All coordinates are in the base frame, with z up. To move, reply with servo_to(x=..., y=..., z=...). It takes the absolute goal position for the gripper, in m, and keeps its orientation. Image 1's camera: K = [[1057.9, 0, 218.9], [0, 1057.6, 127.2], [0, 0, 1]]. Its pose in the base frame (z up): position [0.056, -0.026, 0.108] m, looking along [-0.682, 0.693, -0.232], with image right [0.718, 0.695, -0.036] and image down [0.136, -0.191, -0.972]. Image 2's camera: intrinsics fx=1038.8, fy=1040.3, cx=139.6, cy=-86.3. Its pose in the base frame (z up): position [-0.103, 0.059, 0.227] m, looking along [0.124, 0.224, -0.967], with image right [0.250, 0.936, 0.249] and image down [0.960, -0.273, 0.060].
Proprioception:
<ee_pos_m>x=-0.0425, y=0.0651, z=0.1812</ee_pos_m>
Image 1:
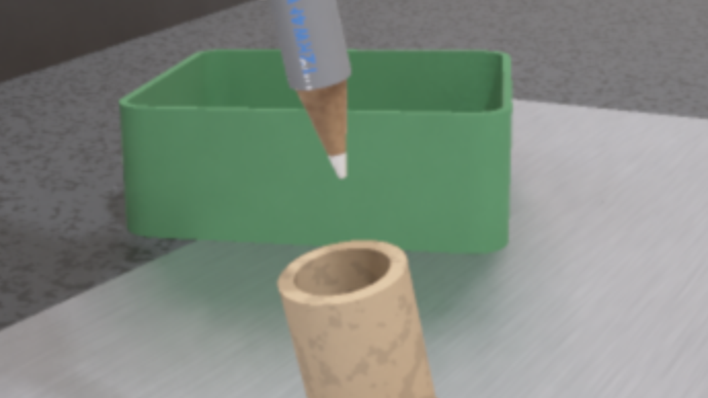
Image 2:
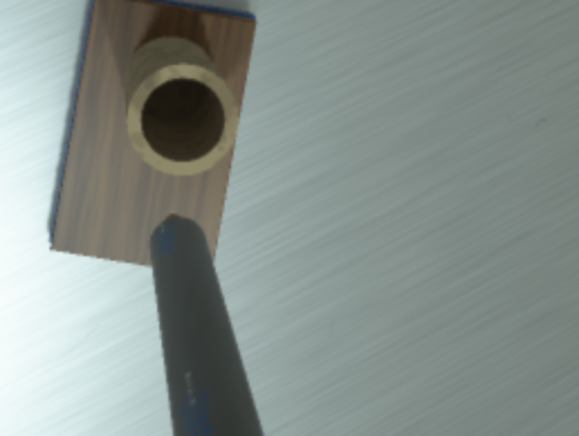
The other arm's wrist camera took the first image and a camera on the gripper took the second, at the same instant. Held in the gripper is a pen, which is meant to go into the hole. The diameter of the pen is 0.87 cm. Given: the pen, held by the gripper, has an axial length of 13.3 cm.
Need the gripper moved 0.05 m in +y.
servo_to(x=-0.0425, y=0.1151, z=0.1812)
